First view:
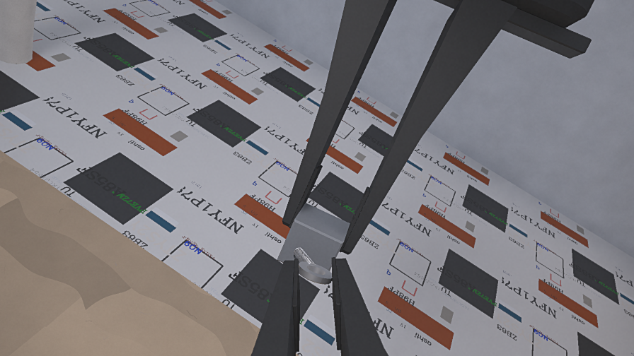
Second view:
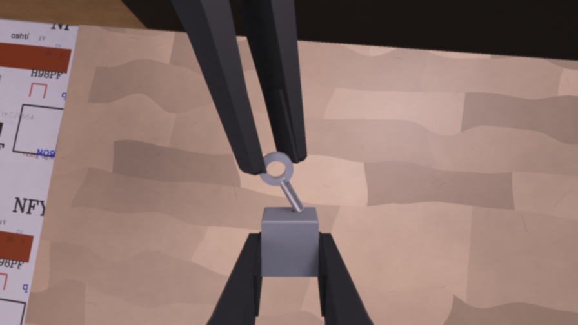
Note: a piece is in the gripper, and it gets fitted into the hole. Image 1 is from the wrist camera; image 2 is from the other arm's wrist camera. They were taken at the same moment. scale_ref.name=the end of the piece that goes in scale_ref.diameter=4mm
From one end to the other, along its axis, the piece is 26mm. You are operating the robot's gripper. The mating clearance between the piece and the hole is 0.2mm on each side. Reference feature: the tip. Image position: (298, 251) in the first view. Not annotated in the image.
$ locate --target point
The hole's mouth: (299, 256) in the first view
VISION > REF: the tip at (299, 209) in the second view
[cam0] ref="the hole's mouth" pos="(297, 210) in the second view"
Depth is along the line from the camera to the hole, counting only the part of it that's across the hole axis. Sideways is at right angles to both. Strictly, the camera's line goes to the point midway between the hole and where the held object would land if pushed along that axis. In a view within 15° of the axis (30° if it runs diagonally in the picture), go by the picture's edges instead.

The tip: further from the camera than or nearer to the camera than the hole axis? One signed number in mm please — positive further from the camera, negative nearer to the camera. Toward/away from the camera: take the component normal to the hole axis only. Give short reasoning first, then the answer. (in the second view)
The second view: tip at (299, 209), hole at (297, 210)
The first view: tip at (298, 251), hole at (299, 256)
Let g be the gap along the axis, d the offset away from the second view's camera, and s the offset to the right in the second view
s ≈ 1.0 mm
In the second view it looks 0.4 mm out along the axis: 0.96 g + 0.28 d = 0.4
In the first view it looks -1.4 mm out along the axis: 0.47 g + 0.88 d + 0.03 s = -1.4
Solving: g = 1.1 mm, d = -2.2 mm
Answer: -2.2
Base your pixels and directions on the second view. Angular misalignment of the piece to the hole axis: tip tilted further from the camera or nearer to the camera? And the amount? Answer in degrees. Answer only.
Further, 14°
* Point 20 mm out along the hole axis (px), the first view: (286, 279)
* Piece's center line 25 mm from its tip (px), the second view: (268, 156)
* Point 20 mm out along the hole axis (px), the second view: (297, 160)
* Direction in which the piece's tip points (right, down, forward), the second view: [0.46, 0.82, 0.35]
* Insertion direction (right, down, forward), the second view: [0.00, 0.99, 0.17]
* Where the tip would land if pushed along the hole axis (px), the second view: (299, 212)
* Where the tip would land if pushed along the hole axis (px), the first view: (299, 250)
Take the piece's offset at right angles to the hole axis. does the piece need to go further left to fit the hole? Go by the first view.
no
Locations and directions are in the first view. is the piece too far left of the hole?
yes
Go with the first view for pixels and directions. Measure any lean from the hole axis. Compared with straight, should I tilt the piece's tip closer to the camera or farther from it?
Closer to the camera.
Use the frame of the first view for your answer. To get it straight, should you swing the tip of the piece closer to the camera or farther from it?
closer
